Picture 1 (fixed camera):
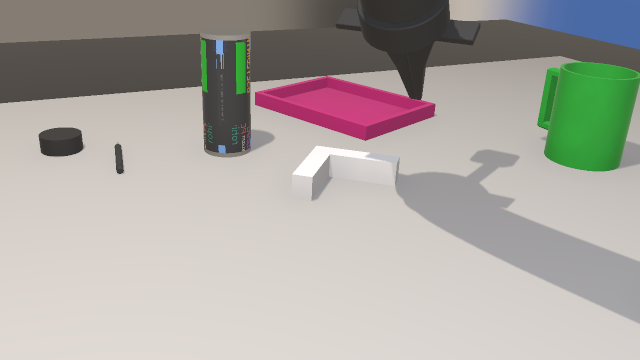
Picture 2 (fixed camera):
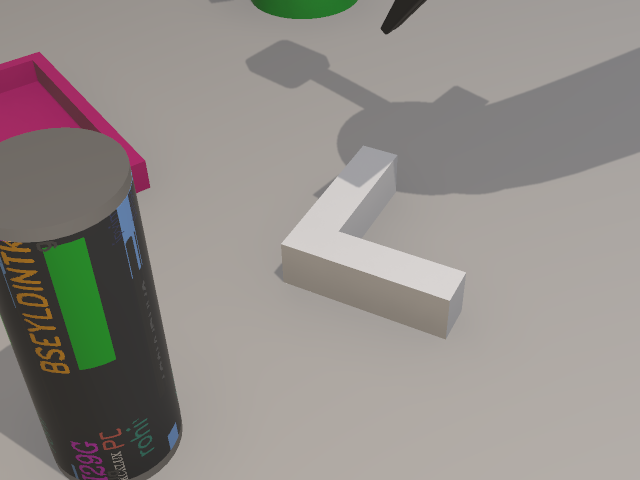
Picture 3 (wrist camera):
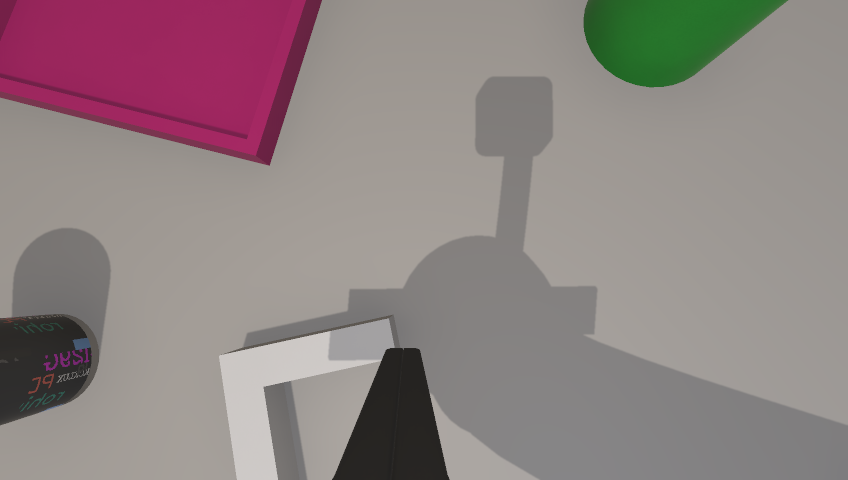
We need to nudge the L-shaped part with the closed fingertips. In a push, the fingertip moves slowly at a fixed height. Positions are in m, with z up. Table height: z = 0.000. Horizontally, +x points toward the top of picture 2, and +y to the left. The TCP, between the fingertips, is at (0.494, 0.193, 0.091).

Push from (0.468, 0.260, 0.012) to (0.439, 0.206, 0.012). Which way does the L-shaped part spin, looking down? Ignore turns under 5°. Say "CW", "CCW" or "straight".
CW
